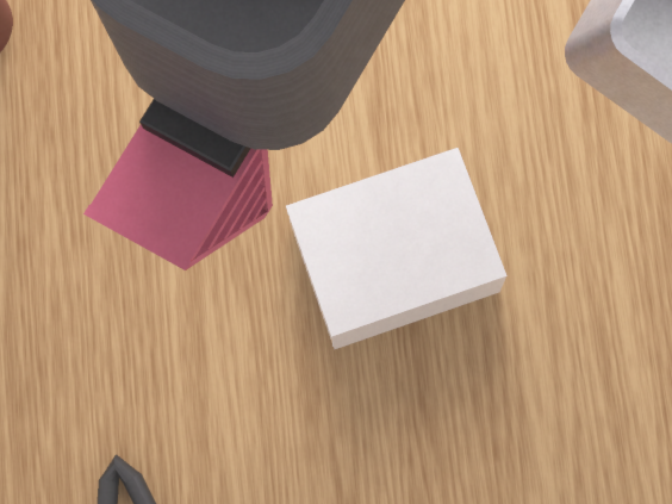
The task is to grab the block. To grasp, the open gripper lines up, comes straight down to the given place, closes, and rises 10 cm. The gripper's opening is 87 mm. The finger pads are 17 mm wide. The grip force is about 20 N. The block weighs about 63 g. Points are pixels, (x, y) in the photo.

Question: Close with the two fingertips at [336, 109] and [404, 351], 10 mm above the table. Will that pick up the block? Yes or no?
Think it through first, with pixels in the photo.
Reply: Way in: clear.
The fingers overlap it by 16 mm from their tips.
Width at the pads: 45 mm
Once gripped, the pads press on it head-on.
Weight: about 63 g
Center of mass: [395, 250], 6 mm horizontally from the middle of where it's gripped
The pads can hold that.
Answer: Yes
